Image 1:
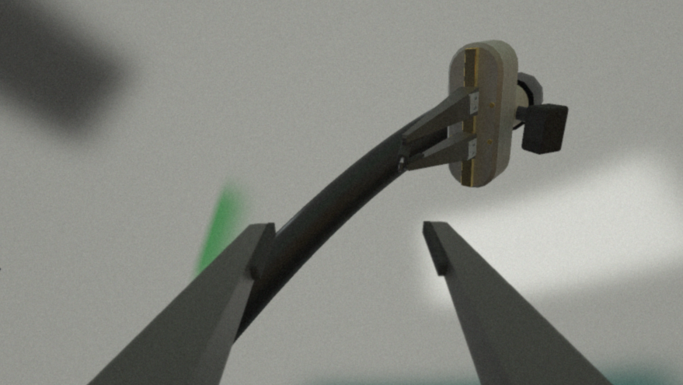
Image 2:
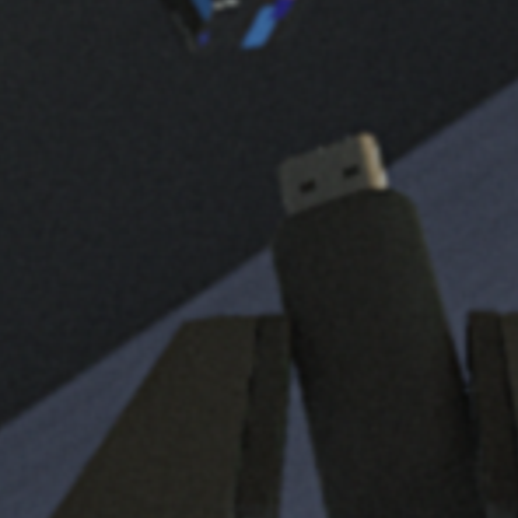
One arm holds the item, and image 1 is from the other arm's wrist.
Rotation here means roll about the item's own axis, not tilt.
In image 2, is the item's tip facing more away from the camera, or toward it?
Away

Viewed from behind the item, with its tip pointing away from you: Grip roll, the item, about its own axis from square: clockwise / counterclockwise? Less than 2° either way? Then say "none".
Counterclockwise
